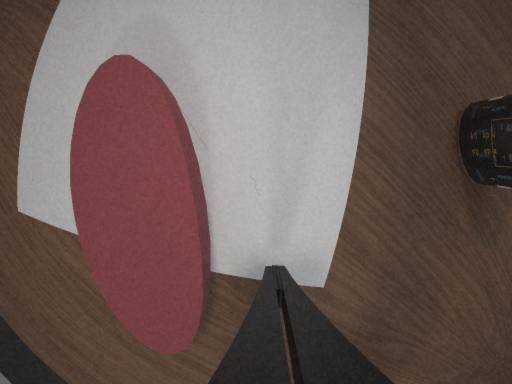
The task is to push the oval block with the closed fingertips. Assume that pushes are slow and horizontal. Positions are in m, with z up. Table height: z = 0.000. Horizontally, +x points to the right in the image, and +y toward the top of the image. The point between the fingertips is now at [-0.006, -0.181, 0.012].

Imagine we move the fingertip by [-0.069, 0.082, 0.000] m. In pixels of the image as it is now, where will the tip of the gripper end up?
[150, 128]

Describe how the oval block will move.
It slides, and turns counterclockwise by about 15° (seen from above).
